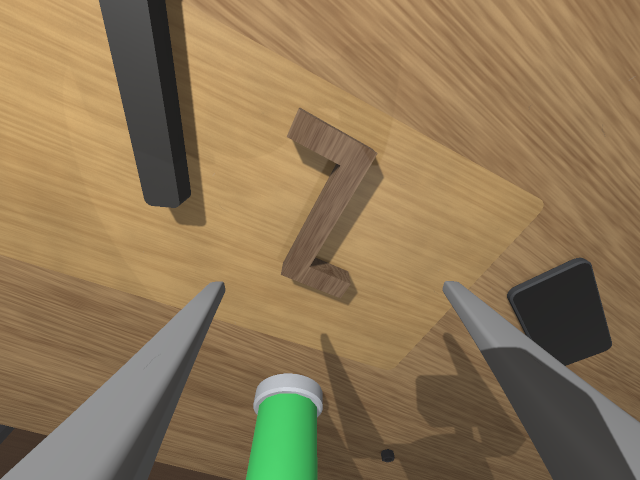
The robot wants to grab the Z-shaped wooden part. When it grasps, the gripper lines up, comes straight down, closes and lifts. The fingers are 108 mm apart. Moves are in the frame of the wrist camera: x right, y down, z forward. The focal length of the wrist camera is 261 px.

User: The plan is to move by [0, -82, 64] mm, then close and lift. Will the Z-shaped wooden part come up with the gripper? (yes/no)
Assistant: yes
